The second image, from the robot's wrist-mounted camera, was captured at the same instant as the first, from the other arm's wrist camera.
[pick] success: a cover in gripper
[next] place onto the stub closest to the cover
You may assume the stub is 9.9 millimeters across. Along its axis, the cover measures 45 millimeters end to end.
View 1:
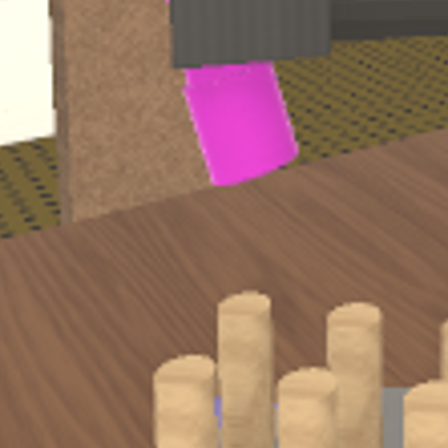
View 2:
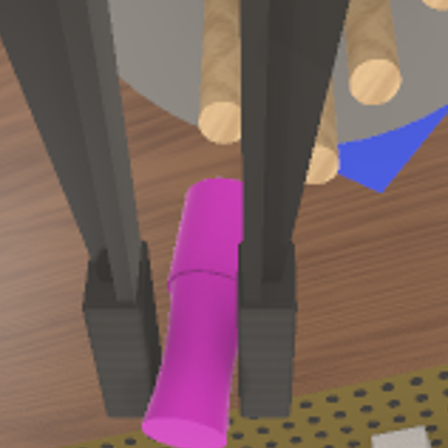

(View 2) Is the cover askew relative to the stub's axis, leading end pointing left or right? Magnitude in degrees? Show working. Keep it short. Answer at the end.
Leading end at (229, 204)
30 mm back along its center line: (200, 352)
If it were straight, that would be at (227, 328)
The difference has a component of 26.6 px left
At about 5.92 px/mm, that's 26.6 / 5.92 = 4.5 mm
Its rear end leans asin(4.5 / 30) = 9° that way, so its leading end points right
Answer: Right, 9 degrees
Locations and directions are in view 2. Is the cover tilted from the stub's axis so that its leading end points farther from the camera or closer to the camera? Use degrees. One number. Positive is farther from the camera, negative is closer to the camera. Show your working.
Leading end at (229, 204)
30 mm back along its center line: (200, 352)
If it were straight, that would be at (227, 328)
The difference has a component of 30.7 px farther from the camera
At about 3.93 px/mm, that's 30.7 / 3.93 = 7.8 mm
Its rear end leans asin(7.8 / 30) = 15° that way, so its leading end points closer to the camera
Answer: -15
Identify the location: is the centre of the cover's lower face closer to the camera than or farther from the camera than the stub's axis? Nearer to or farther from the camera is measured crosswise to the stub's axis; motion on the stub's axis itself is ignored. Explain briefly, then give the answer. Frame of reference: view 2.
View 2: leading end at (229, 204), stub at (223, 123)
View 1: leading end at (256, 167), stub at (244, 306)
Let g be the gap along the axis, d the offset away from view 2's camera, and s the offset to the right in view 2
s ≈ 1.6 mm
In view 2 it looks 13.8 mm out along the axis: 0.59 g + 0.81 d - 0.01 s = 13.8
In view 1 it looks 23.6 mm out along the axis: 0.89 g + 0.01 d - 0.46 s = 23.6
Solving: g = 27.4 mm, d = -2.9 mm
Answer: Closer
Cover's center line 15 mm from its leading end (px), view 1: (232, 91)
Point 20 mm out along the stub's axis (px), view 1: (241, 204)
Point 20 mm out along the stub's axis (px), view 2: (221, 189)
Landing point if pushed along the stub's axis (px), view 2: (231, 110)
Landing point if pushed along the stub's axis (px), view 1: (259, 308)
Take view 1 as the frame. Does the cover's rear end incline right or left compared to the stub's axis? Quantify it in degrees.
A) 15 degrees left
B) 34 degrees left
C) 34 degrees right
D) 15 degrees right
A
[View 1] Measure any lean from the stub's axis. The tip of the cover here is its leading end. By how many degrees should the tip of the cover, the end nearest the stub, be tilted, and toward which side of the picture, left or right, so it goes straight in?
15° to the left
